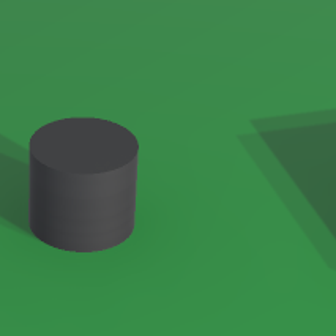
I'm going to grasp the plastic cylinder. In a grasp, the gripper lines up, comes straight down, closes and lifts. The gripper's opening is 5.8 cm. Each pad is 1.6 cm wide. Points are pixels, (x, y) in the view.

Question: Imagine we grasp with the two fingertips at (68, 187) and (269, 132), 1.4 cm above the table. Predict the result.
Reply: A finger hits the plastic cylinder on the way in.
